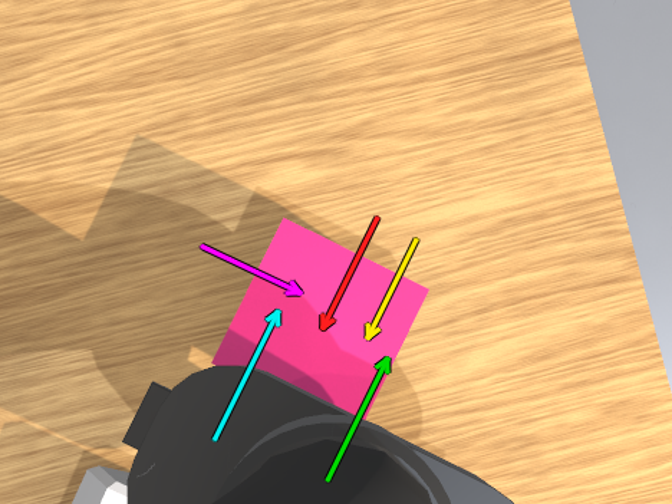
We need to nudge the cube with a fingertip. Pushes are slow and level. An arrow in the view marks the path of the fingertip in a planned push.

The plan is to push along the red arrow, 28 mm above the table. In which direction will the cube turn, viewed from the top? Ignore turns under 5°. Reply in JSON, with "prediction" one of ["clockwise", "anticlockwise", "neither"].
{"prediction": "neither"}
